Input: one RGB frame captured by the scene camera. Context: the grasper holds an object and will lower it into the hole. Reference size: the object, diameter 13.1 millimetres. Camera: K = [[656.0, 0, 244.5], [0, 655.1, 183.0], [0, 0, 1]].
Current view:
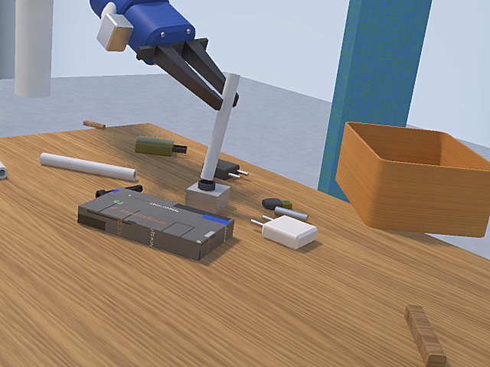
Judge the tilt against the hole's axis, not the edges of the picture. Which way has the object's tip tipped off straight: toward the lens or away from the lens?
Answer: Toward the lens, by 7°.

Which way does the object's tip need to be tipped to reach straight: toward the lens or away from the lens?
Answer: Away from the lens, by 7°.

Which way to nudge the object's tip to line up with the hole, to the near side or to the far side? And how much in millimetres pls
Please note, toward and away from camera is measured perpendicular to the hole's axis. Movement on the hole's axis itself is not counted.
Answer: Unclear from this view: probably between 15 mm to the near side and 1 mm to the near side. I'd look again from closer, or from another side.

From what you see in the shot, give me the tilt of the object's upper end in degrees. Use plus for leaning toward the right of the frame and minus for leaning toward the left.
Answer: 8°

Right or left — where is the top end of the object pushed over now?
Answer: It is pushed over to the right.

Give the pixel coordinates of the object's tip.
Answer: [206, 178]

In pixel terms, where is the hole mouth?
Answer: [207, 182]

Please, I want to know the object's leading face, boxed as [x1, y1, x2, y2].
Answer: [200, 176, 212, 180]

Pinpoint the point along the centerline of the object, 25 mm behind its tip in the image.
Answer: [212, 155]

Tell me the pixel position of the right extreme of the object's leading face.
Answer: [212, 180]

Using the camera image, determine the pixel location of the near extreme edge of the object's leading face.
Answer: [206, 179]

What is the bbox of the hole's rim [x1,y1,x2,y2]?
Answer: [200, 179, 213, 184]

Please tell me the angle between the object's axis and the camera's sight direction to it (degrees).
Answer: 79°

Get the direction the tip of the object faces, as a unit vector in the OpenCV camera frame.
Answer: [-0.26, 0.95, 0.18]

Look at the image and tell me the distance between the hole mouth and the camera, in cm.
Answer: 68.0 cm

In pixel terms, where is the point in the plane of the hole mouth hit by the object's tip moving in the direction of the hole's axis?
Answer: [206, 180]
